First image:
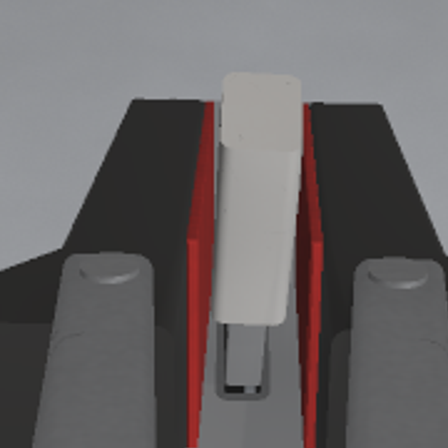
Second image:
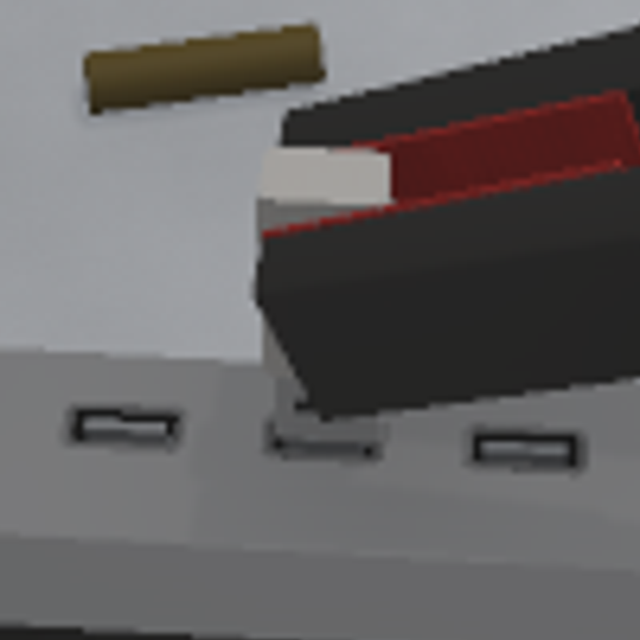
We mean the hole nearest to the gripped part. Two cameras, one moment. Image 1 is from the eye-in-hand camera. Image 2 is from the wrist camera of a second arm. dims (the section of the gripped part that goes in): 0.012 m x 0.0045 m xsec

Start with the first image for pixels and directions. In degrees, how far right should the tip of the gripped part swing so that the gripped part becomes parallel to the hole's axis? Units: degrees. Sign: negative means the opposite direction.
3

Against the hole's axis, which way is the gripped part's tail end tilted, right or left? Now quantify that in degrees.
3 degrees right

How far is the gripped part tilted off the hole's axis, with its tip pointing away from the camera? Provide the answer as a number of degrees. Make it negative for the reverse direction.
-1

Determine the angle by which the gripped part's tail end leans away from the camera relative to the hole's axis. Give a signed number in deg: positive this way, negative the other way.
1

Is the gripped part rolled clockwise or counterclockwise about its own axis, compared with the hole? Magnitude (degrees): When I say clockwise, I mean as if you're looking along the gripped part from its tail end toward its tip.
1 degree clockwise

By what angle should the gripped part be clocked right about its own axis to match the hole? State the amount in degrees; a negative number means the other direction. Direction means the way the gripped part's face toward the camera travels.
1
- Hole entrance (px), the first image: (242, 356)
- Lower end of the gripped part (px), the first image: (243, 350)
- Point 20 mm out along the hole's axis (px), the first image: (244, 246)
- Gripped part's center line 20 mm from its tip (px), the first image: (252, 237)
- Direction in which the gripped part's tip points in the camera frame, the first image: [-0.07, 0.74, 0.67]
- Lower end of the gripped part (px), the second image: (329, 427)
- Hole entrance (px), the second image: (324, 438)
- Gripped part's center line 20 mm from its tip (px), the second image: (327, 303)
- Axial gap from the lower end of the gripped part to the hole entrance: 2 mm
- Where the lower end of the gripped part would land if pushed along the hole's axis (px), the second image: (329, 438)
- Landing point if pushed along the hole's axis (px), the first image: (243, 360)
